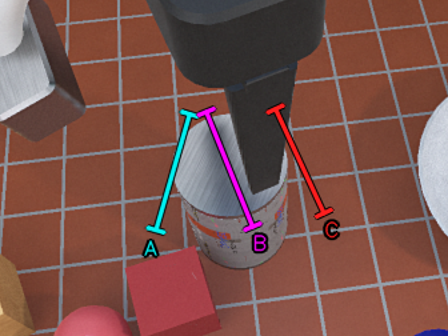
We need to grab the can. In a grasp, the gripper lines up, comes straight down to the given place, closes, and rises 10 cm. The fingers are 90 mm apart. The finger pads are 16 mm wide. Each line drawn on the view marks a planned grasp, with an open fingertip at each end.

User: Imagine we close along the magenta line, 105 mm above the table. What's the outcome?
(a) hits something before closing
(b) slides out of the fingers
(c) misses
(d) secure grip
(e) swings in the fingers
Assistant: d
